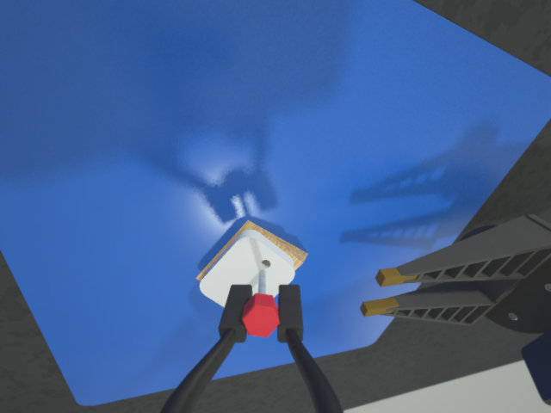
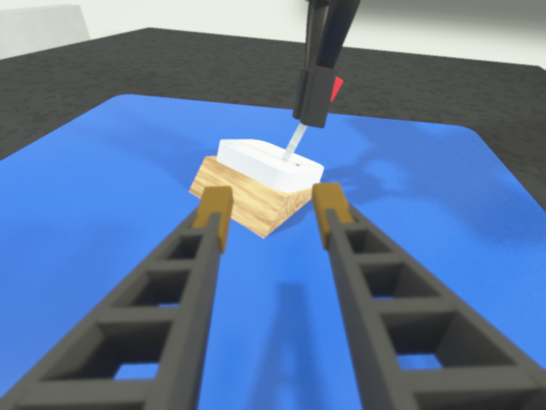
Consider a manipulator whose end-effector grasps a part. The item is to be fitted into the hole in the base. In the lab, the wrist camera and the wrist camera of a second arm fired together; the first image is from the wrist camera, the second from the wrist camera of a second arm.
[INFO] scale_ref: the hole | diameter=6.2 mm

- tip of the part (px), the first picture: (262,273)
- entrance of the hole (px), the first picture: (265,264)
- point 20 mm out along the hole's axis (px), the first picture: (263,284)
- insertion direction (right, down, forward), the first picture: [-0.03, -0.34, 0.94]
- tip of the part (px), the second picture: (284,160)
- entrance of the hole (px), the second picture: (295,164)
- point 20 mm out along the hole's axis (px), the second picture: (306,129)
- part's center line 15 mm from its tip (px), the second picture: (297,136)
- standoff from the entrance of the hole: 1 mm
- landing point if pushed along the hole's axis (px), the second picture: (284,161)
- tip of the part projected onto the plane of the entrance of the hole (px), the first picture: (262,272)

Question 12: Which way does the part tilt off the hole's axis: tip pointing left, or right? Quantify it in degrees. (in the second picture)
left, 12 degrees

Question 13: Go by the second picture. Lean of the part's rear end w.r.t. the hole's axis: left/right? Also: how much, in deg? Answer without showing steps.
right, 12 degrees
